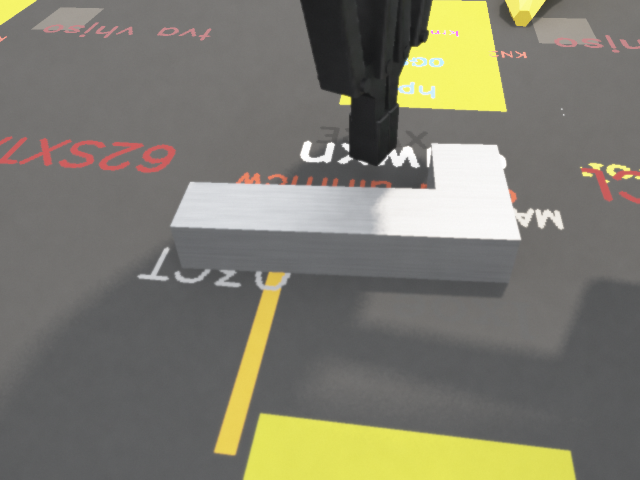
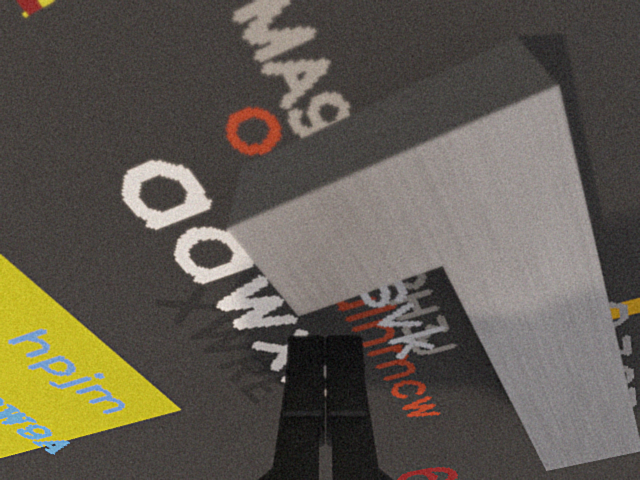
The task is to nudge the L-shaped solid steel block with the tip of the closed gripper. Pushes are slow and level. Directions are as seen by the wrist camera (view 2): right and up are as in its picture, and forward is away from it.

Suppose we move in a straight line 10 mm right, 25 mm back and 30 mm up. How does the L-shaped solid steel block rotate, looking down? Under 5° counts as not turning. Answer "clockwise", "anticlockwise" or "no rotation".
clockwise

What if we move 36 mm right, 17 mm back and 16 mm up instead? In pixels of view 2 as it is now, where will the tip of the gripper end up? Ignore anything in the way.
(518, 288)
